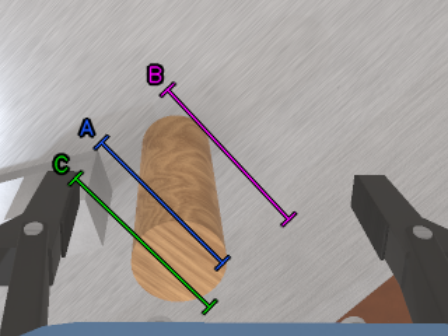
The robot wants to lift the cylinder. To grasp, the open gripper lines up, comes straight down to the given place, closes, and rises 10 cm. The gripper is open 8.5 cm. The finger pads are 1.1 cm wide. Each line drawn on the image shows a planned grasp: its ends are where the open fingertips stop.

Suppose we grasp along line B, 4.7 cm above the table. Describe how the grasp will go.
The fingers miss it, and close on air.
